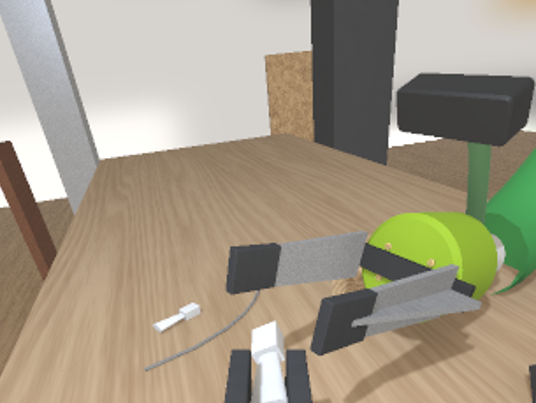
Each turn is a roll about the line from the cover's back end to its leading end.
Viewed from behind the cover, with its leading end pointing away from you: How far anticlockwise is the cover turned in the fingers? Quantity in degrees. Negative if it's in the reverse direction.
25
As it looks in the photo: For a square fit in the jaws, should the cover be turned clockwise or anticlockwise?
clockwise
